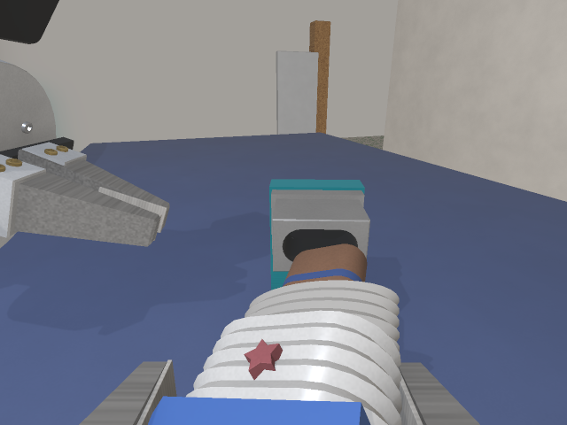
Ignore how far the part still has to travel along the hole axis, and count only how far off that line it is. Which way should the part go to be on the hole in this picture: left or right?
left

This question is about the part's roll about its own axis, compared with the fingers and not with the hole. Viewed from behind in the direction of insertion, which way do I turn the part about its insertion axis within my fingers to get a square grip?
Clockwise

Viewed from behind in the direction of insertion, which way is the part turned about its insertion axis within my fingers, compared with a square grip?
Anticlockwise

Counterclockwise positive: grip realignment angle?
-22°

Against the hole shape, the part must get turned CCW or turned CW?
CW

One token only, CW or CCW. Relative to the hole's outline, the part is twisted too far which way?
CCW

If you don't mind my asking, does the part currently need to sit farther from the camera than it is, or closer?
closer

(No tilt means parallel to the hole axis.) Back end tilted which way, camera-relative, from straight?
Away from the camera.

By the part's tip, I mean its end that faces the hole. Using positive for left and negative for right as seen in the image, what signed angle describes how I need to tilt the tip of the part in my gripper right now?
15°
